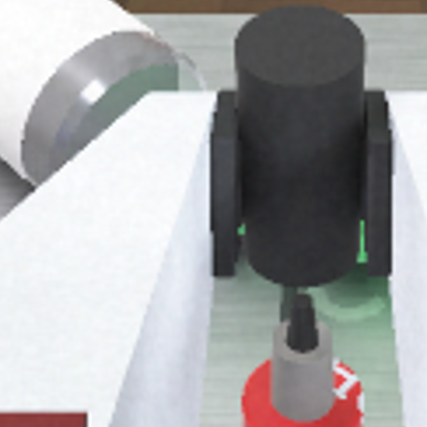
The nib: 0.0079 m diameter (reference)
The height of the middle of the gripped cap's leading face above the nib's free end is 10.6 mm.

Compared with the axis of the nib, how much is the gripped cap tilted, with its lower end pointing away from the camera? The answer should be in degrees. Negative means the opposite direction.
0

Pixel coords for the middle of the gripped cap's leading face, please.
(302, 246)

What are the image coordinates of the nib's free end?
(302, 300)

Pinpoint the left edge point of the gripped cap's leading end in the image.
(243, 246)

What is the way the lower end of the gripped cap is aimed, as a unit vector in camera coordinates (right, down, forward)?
[0.02, 0.77, 0.64]

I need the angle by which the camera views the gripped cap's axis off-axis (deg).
44

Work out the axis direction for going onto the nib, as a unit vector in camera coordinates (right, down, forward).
[0.01, 0.77, 0.64]

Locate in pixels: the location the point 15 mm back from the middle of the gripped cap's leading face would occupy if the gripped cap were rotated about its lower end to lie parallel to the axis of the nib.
(301, 145)

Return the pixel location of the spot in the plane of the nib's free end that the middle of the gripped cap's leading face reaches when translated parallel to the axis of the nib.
(302, 311)

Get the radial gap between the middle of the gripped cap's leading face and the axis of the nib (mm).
1.7
